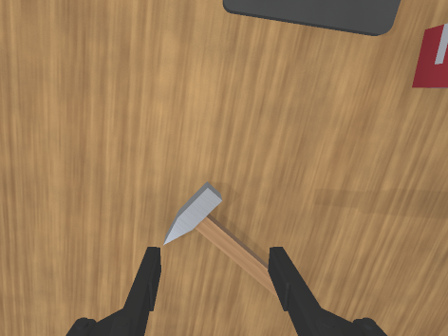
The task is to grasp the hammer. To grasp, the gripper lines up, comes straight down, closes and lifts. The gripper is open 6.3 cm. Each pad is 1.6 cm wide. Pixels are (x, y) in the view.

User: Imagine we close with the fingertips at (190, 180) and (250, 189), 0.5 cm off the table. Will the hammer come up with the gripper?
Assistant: No.
